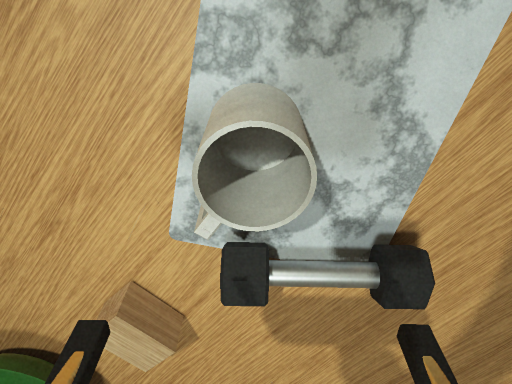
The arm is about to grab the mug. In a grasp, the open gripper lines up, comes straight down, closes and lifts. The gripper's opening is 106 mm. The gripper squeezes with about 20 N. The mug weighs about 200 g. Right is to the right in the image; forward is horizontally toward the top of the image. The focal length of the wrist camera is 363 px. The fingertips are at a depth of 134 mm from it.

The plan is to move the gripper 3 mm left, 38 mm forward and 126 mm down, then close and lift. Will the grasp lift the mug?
No

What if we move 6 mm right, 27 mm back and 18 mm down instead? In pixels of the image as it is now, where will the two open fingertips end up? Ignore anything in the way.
(149, 335) and (385, 338)

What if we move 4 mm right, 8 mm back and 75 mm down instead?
(166, 225) and (356, 227)
